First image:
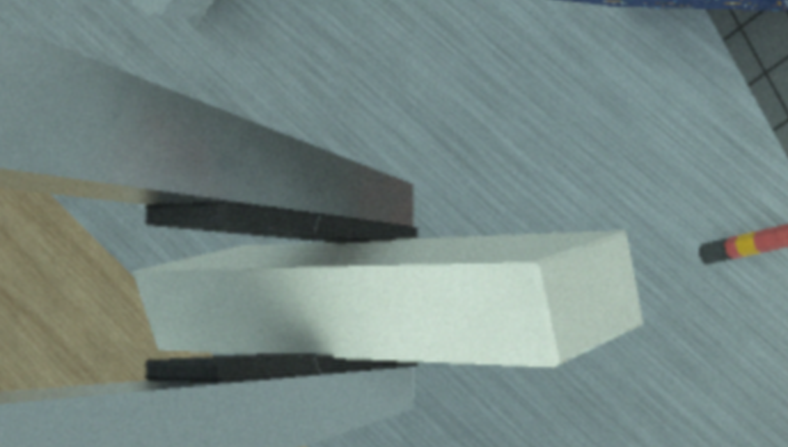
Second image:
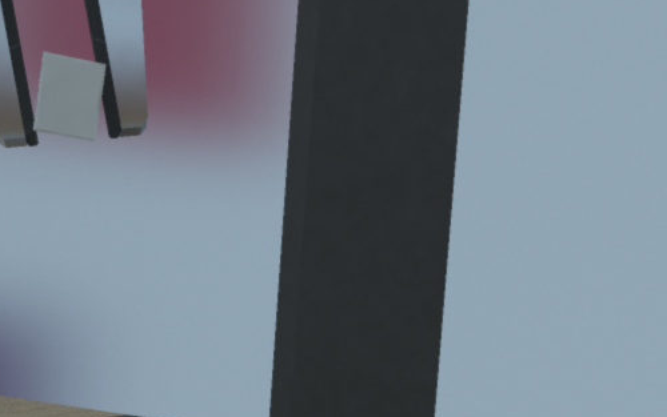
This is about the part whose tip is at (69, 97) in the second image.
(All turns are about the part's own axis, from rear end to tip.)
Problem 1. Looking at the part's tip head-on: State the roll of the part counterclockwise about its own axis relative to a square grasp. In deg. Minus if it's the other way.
-17

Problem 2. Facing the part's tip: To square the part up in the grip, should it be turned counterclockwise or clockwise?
counterclockwise
